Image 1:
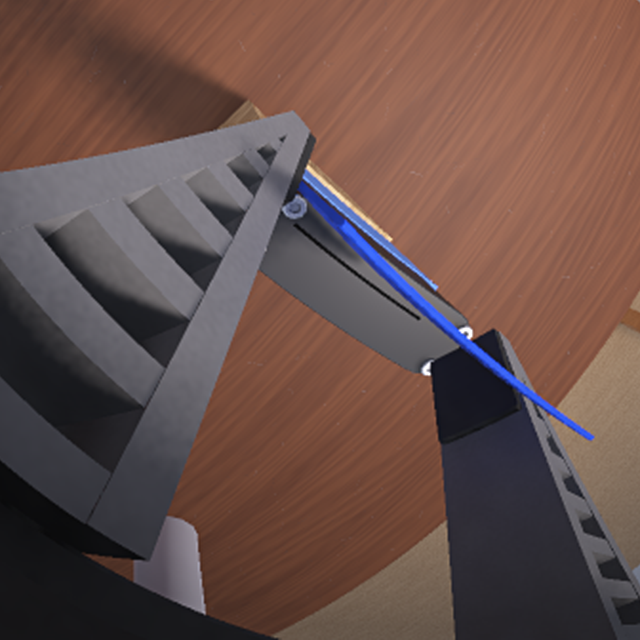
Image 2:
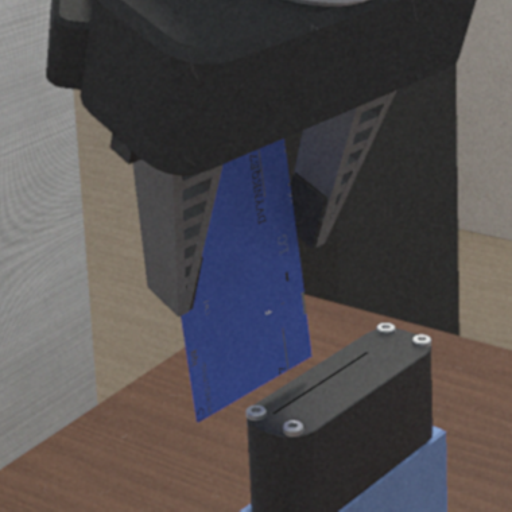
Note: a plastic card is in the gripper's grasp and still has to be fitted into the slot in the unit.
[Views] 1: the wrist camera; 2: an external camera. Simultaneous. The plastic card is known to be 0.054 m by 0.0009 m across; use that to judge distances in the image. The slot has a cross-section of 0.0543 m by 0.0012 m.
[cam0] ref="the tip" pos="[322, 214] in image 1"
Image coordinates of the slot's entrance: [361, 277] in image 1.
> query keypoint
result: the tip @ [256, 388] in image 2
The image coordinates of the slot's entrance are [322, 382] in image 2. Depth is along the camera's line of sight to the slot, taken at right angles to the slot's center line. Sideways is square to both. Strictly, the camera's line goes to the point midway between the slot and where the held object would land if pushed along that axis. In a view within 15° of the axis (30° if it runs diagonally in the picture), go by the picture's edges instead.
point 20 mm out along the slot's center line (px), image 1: [383, 307]
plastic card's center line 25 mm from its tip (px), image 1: [347, 239]
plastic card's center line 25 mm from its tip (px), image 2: [247, 321]
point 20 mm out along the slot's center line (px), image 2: [320, 329]
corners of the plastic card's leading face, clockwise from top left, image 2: [199, 420], [307, 357], [309, 358], [201, 421]
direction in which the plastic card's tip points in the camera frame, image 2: [0.14, 0.97, 0.21]
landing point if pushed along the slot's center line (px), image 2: [257, 404]
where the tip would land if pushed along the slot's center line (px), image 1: [318, 207]
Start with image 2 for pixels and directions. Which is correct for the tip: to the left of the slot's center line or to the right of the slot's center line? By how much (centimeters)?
2.27 cm left
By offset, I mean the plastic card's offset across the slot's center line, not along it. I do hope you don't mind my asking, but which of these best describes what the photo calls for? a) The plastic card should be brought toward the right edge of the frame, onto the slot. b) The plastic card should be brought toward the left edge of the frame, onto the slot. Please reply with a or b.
a
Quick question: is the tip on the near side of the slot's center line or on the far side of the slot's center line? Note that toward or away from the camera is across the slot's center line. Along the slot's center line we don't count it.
near side
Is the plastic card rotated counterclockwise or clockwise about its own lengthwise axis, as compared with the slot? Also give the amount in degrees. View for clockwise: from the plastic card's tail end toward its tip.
6 deg clockwise
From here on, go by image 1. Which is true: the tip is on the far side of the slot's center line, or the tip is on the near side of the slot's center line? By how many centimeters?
2.69 cm to the near side
